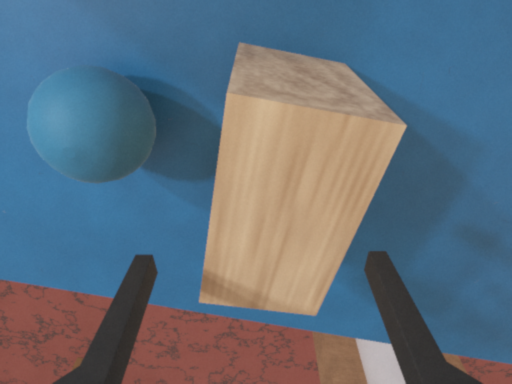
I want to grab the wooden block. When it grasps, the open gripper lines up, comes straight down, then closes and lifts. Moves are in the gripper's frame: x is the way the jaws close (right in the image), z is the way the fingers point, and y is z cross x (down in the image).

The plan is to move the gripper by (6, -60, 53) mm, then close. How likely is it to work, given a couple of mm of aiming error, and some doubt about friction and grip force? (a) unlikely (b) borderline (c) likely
a

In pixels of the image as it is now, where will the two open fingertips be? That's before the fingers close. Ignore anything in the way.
(178, 44) and (371, 40)
